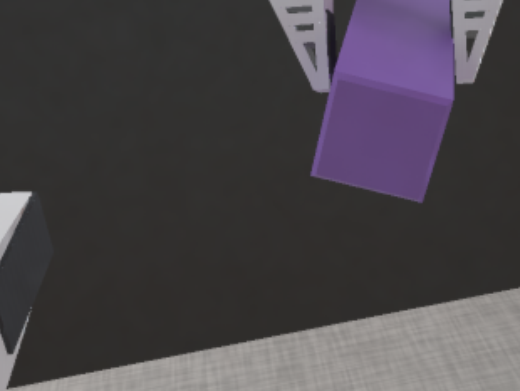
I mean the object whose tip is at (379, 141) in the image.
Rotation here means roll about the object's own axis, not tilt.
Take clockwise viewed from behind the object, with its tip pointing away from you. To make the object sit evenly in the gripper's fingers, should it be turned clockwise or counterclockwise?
Clockwise
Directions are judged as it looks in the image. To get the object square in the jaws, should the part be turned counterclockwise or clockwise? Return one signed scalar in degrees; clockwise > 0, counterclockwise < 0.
-19
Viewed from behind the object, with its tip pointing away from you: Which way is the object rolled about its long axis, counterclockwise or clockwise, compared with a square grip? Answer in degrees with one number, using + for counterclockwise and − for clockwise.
19
